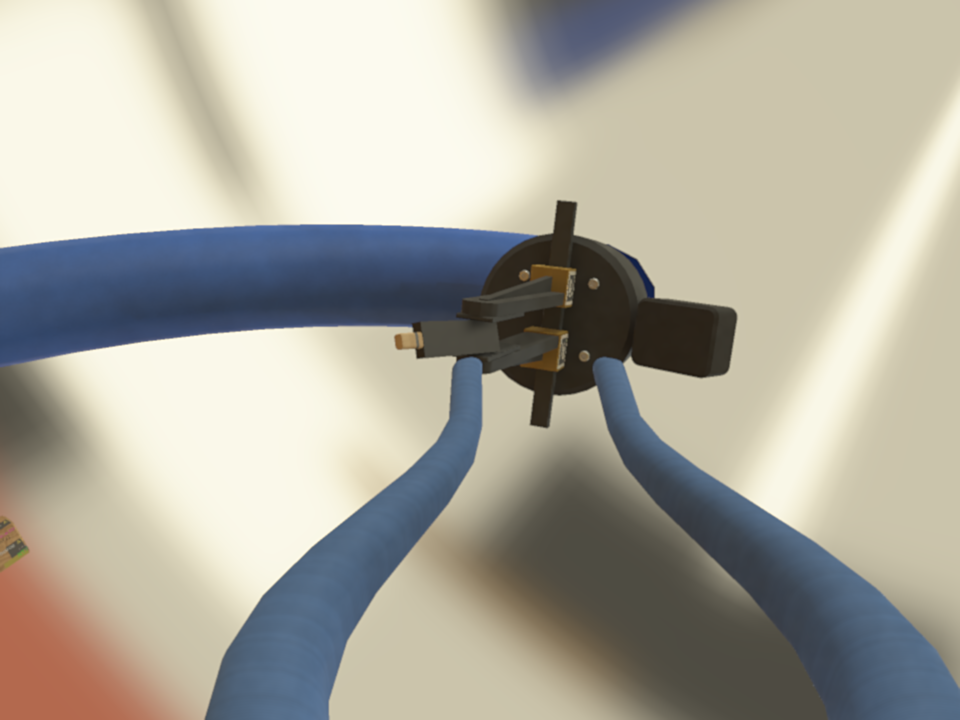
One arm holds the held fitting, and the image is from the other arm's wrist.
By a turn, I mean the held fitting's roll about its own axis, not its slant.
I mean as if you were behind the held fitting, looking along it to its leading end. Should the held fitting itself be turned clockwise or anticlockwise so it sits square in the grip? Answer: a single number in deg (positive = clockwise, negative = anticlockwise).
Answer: -17
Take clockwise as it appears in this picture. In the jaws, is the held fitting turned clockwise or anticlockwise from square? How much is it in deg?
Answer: 17 deg anticlockwise
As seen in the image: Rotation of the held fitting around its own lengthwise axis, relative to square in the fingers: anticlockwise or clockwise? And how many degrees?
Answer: 17 deg anticlockwise
